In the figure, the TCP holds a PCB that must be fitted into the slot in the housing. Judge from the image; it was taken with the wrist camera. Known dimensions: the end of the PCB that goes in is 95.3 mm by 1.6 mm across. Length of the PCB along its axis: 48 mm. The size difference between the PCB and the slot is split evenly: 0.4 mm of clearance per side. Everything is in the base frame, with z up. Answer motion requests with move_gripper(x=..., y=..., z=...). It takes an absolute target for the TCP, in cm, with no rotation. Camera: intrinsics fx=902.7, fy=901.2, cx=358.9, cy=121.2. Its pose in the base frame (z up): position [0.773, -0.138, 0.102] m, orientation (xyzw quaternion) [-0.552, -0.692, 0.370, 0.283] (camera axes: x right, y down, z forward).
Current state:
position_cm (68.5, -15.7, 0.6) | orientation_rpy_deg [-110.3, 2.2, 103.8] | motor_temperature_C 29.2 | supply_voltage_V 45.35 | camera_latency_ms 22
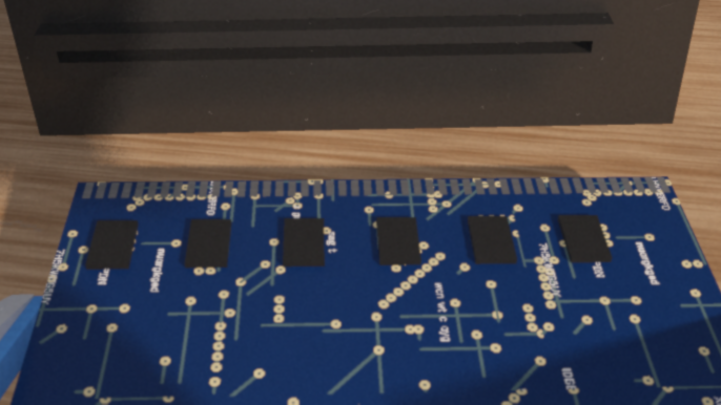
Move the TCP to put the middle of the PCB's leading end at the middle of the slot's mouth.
move_gripper(x=66.2, y=-17.2, z=1.5)
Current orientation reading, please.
[-110.3, 2.2, 103.8]
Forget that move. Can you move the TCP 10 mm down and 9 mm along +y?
move_gripper(x=68.5, y=-14.8, z=-0.4)
